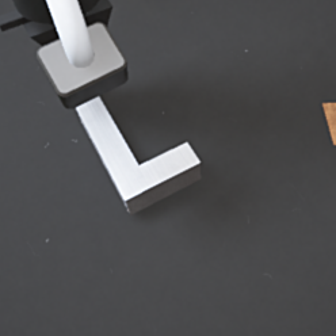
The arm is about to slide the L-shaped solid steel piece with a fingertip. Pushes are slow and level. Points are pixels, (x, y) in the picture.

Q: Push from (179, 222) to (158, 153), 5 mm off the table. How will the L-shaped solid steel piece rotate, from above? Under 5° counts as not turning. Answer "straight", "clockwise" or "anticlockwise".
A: anticlockwise
